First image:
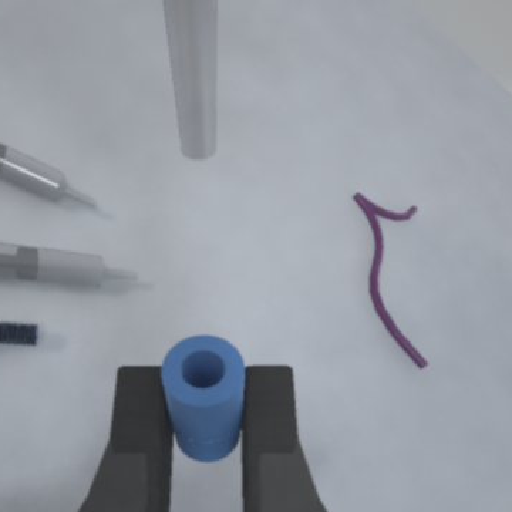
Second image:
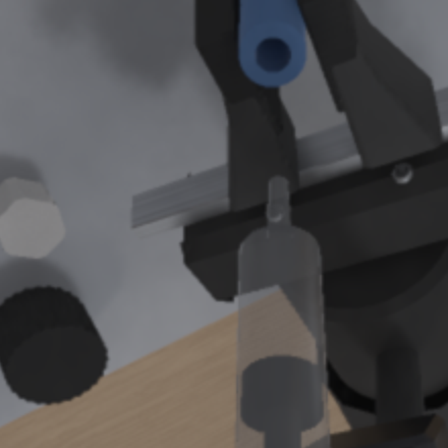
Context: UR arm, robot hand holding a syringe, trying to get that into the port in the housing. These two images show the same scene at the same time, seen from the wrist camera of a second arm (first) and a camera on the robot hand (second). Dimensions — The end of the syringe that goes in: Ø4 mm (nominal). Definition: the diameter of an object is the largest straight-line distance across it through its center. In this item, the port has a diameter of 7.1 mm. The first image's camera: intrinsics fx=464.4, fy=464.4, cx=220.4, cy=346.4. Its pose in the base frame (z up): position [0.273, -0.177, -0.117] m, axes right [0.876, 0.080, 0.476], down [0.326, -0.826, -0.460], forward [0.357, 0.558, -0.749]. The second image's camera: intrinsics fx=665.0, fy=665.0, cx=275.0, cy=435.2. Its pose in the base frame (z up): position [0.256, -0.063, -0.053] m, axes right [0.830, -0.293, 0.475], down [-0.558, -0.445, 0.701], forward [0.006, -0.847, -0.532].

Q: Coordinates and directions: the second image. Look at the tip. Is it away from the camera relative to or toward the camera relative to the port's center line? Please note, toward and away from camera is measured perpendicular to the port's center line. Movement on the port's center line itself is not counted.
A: Toward
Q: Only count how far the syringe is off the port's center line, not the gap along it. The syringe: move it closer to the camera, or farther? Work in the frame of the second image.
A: Farther
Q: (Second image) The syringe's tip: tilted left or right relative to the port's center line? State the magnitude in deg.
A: 0°
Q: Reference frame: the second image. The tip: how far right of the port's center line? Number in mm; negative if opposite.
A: 0.5
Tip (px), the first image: (198, 149)
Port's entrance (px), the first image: (203, 368)
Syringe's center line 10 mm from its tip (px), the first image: (191, 28)
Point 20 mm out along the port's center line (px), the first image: (196, 283)
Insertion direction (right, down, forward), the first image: [0.01, 0.56, 0.83]
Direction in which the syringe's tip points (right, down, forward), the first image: [0.01, 0.56, 0.83]
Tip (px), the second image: (278, 183)
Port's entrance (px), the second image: (272, 55)
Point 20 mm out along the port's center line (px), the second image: (274, 123)
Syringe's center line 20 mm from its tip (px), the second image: (280, 276)
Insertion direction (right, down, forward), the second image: [-0.01, -0.88, 0.47]
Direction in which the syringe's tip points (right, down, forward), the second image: [-0.01, -0.88, 0.47]
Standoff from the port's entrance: 37.1 mm
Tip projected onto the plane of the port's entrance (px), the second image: (275, 48)
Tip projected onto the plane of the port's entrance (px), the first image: (209, 362)
